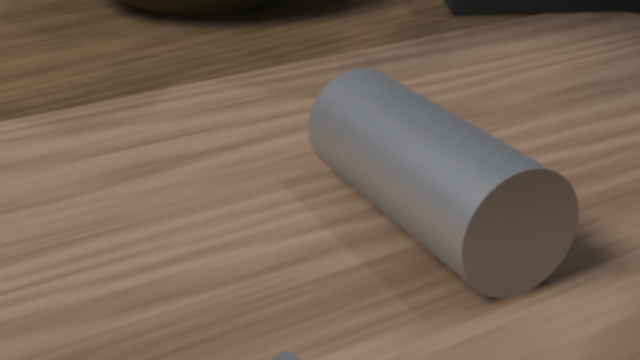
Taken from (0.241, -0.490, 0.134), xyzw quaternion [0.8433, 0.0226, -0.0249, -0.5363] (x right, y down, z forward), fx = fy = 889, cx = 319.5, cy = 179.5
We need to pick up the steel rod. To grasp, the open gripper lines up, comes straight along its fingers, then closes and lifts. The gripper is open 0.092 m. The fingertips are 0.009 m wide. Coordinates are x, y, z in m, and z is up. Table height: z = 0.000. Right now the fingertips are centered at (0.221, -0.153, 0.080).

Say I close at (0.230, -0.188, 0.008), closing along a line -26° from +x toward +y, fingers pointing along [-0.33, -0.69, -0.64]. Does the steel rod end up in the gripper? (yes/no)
no
